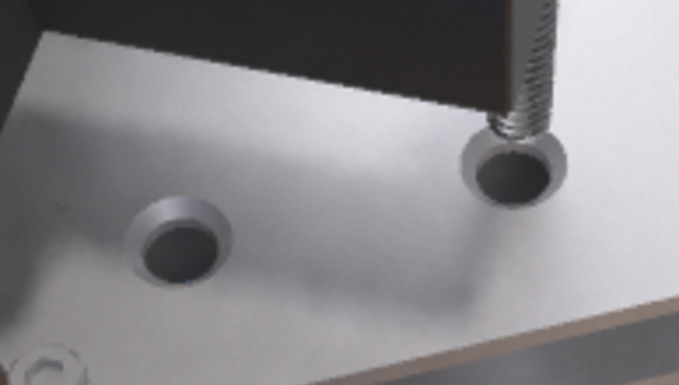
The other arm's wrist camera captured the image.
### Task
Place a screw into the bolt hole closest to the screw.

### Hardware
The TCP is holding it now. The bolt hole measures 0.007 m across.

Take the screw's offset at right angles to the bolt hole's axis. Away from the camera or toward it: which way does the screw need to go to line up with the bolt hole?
toward
